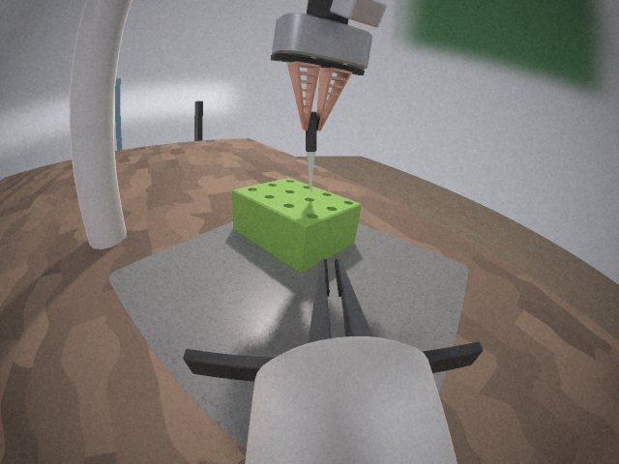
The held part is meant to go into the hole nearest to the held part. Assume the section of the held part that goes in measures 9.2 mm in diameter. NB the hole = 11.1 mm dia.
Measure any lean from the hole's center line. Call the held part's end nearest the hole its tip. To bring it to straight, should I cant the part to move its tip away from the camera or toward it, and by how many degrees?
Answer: Tip away from the camera, 6.0°
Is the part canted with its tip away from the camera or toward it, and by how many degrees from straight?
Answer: Tip toward the camera, 6.0°
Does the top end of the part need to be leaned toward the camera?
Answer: Yes
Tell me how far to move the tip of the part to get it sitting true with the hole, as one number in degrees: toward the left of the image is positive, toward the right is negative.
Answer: 5.6°
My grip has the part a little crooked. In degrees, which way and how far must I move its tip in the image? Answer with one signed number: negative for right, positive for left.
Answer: 5.6°
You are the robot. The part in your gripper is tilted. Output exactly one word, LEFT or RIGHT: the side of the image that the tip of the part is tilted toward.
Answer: RIGHT
